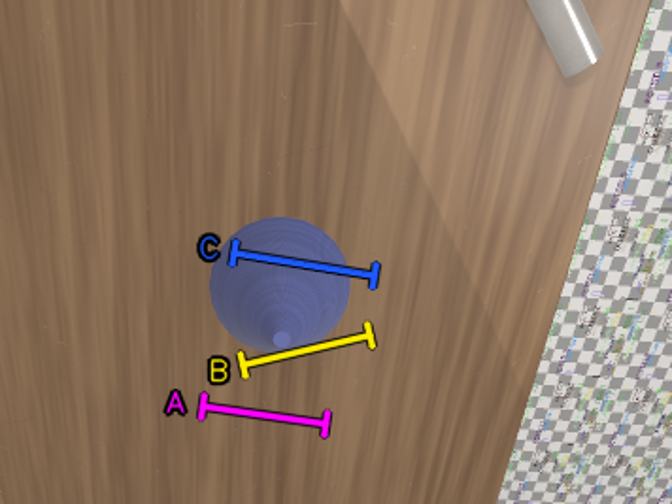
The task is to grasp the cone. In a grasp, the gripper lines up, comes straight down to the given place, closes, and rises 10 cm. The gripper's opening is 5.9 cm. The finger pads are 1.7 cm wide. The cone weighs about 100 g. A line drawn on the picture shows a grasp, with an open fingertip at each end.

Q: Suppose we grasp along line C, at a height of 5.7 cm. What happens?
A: The fingers miss it, and close on air.
